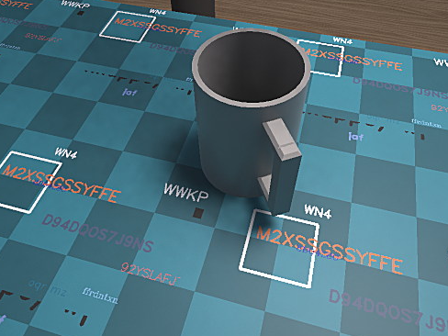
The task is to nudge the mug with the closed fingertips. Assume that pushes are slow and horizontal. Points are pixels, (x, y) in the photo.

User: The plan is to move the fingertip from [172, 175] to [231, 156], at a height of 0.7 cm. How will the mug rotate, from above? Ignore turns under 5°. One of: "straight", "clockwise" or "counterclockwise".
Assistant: clockwise
